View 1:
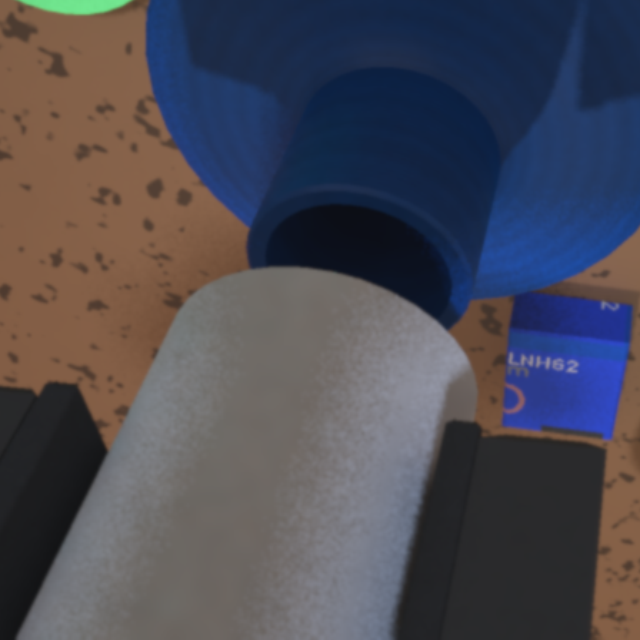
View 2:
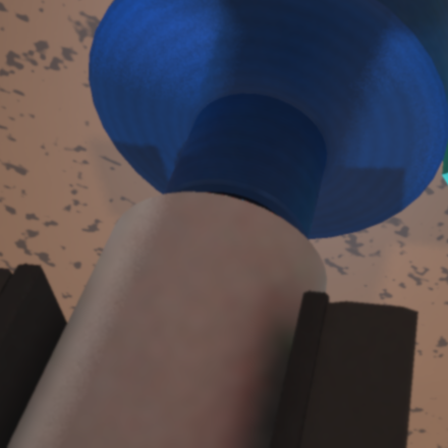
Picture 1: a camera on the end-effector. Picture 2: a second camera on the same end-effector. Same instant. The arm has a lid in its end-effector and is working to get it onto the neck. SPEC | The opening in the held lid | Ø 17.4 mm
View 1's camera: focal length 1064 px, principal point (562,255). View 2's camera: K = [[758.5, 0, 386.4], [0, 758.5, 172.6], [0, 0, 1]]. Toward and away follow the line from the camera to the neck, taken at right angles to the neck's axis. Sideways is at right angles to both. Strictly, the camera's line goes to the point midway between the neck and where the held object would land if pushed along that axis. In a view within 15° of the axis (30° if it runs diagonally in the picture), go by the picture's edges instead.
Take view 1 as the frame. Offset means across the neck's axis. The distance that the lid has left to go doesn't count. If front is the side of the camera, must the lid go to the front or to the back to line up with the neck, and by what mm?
To the front, 3.4 mm.
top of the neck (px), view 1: (358,275)
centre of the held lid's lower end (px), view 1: (326,374)
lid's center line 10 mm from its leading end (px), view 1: (285,494)
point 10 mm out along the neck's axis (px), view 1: (322,381)
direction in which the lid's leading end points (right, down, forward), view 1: [0.10, -0.69, 0.72]
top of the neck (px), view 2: (230,235)
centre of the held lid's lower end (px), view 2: (220,266)
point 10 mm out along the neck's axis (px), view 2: (205,310)
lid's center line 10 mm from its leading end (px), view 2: (191,352)
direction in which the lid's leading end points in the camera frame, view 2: [0.10, -0.69, 0.72]
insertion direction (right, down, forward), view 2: [0.10, -0.69, 0.72]
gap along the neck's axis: 6.8 mm
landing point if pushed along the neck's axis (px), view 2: (236,216)
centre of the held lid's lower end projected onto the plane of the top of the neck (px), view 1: (349,304)
